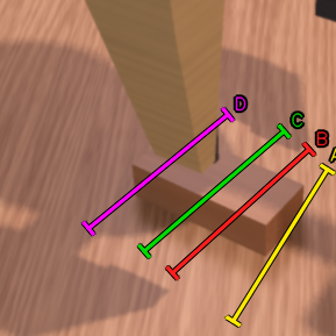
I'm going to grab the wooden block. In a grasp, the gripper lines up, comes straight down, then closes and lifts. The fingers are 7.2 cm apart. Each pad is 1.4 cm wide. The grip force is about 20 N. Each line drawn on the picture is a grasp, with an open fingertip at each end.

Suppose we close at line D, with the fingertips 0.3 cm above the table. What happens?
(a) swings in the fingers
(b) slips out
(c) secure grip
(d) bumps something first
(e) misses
c
